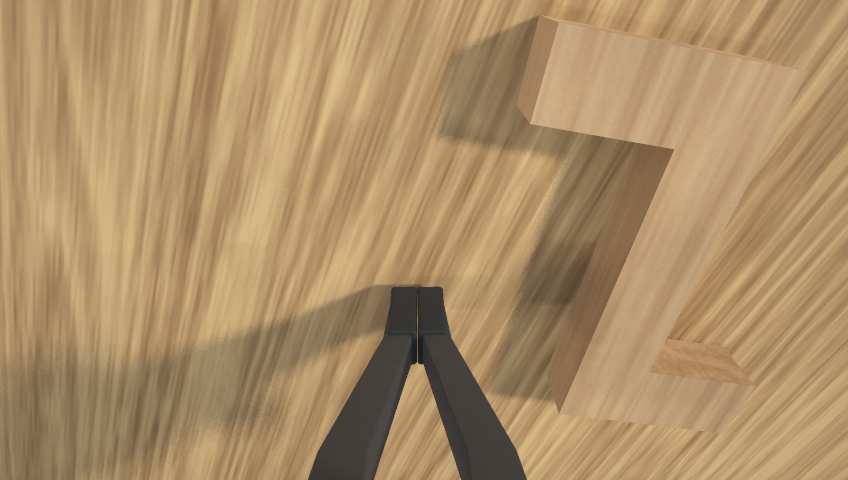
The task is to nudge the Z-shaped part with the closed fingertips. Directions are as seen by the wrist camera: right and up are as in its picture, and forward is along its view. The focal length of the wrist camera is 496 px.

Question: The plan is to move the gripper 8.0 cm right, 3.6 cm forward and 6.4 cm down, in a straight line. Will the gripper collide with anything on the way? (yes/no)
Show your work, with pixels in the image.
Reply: Path of the gripper's tip: (417, 302) to (610, 445)
Height above the table: 0.6 cm to 0.6 cm
After 5.5 cm, a finger hits the Z-shaped part at (559, 414).
Answer: yes
